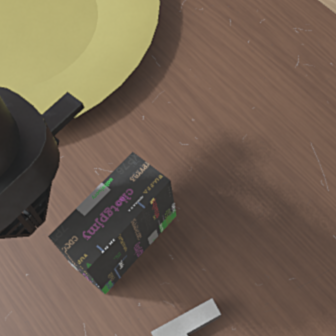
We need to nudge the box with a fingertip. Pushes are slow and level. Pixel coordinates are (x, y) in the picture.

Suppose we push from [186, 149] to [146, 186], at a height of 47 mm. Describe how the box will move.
It slides along with almost no turn.
